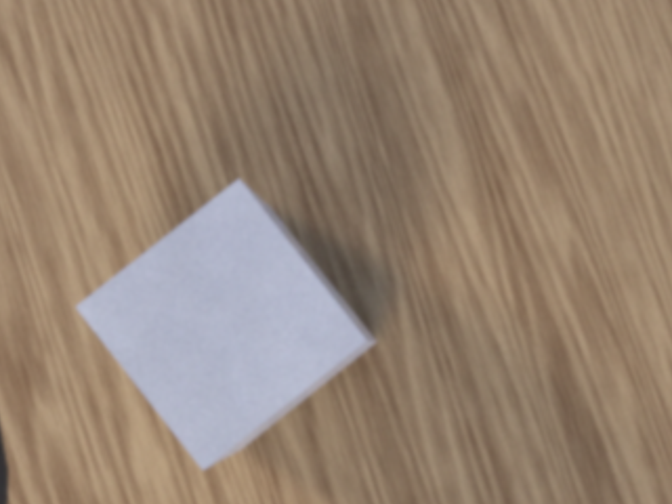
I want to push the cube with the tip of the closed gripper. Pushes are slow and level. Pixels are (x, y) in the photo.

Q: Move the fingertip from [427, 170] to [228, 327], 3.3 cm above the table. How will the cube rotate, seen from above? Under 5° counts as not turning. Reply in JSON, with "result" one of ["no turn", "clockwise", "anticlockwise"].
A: {"result": "no turn"}
